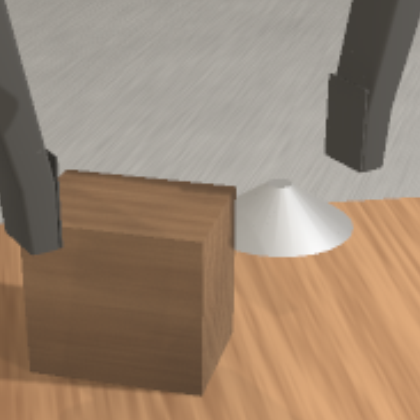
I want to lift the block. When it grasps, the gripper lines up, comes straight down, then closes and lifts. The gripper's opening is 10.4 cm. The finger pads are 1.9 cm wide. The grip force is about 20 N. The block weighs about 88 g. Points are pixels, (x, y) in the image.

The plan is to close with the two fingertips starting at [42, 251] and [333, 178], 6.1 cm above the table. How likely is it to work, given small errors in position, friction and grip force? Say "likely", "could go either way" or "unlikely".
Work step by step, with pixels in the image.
Way in: clear.
Between the pads: nothing. They close 0.6 cm short of it.
Answer: unlikely
